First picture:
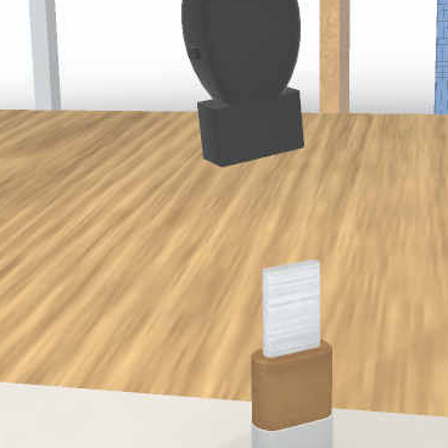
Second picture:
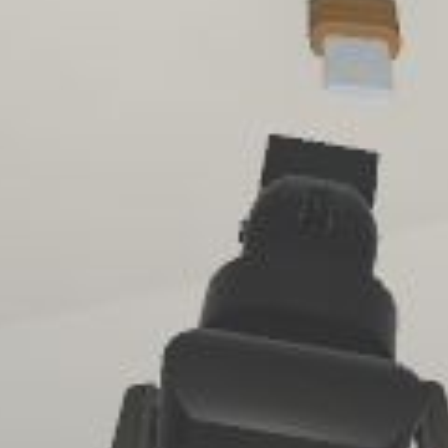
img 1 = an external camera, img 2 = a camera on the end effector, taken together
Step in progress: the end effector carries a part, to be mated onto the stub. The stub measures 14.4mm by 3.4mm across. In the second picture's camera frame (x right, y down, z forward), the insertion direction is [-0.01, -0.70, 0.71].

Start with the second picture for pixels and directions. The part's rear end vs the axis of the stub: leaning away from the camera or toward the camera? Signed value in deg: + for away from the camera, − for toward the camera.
-1
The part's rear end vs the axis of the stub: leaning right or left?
Left
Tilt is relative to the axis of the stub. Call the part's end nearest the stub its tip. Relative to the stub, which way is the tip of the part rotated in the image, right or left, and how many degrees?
Right, 6 degrees
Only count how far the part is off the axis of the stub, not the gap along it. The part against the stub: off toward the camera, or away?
toward the camera
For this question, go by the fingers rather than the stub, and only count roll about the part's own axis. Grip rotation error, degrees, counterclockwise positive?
-8°
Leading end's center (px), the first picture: (253, 153)
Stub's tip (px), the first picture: (291, 266)
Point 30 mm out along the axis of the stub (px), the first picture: (290, 134)
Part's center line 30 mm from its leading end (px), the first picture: (239, 14)
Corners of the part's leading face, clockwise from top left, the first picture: (202, 159), (284, 139), (305, 147), (221, 168)
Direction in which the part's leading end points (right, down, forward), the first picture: [0.12, 0.95, 0.28]
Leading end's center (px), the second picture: (320, 163)
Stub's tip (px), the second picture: (359, 94)
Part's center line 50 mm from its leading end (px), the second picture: (295, 348)
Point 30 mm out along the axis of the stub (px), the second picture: (366, 182)
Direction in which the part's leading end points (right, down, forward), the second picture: [0.09, -0.70, 0.71]
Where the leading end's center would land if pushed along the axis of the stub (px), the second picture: (317, 86)
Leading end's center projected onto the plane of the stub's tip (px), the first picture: (255, 271)
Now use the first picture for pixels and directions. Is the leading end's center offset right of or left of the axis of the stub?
Left
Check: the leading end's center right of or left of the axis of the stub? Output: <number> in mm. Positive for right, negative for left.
-7.9
